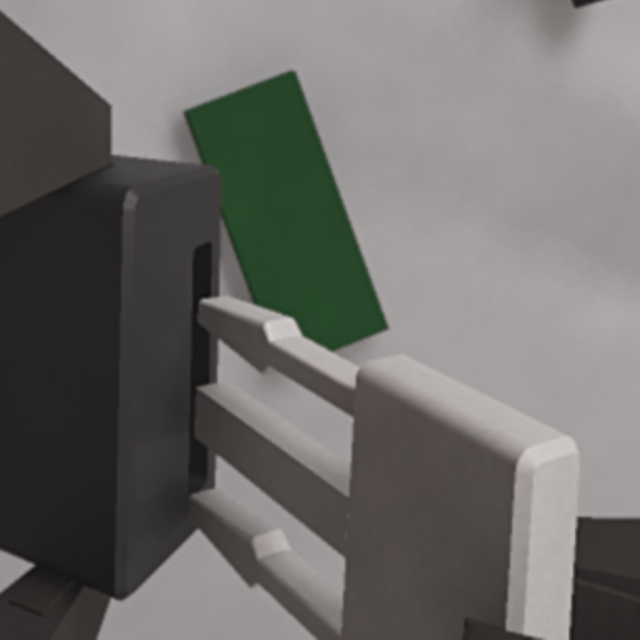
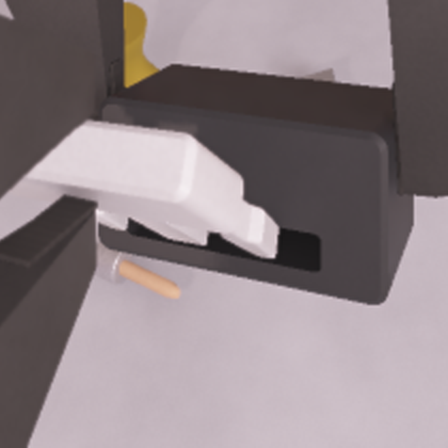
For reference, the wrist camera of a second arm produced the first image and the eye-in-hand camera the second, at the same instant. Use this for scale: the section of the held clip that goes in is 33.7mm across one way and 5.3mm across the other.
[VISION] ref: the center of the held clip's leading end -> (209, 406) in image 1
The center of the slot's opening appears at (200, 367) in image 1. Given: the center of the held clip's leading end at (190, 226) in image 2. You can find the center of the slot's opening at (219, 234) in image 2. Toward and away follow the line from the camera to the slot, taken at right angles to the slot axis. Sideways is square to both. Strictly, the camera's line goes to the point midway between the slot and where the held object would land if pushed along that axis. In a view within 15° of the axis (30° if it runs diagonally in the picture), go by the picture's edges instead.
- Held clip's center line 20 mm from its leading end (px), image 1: (308, 480)
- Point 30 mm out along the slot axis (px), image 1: (423, 423)
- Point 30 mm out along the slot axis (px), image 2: (154, 308)
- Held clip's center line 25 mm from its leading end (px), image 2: (134, 192)
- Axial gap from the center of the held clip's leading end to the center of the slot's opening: 0.21 cm
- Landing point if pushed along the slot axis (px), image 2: (194, 222)
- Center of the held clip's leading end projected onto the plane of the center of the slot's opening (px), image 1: (195, 403)
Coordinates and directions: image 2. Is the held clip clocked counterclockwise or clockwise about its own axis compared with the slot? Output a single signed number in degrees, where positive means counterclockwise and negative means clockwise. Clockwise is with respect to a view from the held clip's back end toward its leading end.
1
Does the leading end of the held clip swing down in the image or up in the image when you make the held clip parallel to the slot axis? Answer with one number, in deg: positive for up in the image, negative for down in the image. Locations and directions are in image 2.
29
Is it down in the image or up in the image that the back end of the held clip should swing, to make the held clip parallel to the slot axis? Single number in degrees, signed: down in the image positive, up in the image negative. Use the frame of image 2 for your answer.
29
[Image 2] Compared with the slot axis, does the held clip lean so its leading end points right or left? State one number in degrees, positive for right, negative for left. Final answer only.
3
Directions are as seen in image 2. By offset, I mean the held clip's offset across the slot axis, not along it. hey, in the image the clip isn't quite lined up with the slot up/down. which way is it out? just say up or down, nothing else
up
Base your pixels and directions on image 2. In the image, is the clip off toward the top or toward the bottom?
Top
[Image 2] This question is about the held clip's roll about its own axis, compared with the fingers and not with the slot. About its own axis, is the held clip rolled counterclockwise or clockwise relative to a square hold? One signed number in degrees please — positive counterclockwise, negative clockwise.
3
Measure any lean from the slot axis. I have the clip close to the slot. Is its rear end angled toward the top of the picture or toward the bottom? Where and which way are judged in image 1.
Bottom
